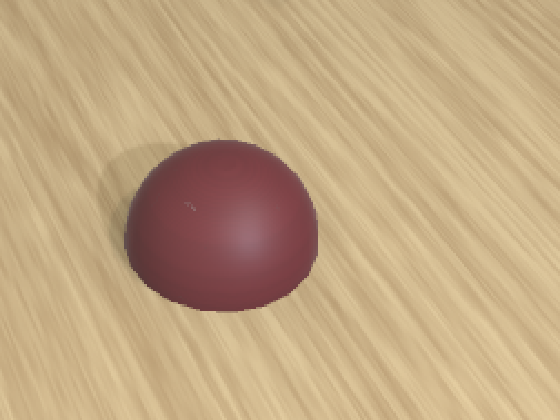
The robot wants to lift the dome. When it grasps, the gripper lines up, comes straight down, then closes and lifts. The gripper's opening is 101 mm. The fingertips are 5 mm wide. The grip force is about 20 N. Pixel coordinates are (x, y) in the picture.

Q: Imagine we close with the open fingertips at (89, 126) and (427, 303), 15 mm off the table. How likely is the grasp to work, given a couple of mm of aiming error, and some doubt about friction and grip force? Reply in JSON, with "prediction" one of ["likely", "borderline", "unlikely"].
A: {"prediction": "borderline"}
